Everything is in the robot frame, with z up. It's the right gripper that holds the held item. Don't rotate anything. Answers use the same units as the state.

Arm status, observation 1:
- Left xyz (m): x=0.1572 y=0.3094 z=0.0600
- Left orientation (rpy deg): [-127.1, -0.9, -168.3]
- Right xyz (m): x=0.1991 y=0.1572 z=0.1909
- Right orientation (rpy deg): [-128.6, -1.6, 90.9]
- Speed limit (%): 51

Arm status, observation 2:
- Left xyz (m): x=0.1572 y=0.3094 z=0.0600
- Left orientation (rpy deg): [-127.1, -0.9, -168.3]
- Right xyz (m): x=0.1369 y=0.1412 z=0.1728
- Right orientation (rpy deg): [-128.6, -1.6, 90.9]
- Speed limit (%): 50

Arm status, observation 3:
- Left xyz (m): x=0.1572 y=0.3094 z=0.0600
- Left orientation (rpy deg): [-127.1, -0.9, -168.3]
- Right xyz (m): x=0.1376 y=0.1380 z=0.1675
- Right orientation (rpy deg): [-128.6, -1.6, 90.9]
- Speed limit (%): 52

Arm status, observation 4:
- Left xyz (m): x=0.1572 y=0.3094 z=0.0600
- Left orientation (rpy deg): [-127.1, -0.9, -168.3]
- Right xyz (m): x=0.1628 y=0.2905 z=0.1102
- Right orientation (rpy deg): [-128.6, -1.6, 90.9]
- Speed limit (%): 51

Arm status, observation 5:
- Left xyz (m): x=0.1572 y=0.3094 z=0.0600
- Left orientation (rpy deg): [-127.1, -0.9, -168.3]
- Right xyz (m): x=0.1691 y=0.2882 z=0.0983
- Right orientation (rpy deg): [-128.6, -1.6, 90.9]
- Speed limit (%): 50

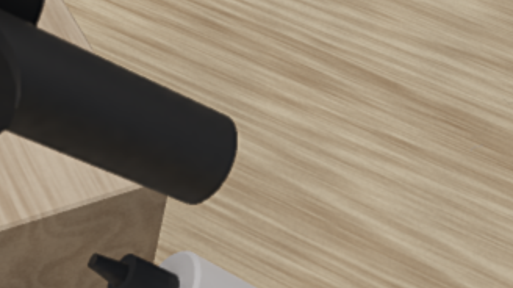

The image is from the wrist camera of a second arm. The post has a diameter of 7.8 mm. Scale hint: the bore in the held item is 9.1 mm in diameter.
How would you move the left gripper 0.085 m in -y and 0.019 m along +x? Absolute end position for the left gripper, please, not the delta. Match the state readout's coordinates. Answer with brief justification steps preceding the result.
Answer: Now at x=0.1572 y=0.3094 z=0.0600
Move by x=0.0190 y=-0.0850 z=0.0000
x: 0.1572 + 0.0190 = 0.1762
y: 0.3094 - 0.0850 = 0.2244
z: 0.0600 + 0.0000 = 0.0600
So: x=0.1762 y=0.2244 z=0.0600

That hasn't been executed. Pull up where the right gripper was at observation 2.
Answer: x=0.1369 y=0.1412 z=0.1728

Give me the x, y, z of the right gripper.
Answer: x=0.1691 y=0.2882 z=0.0983
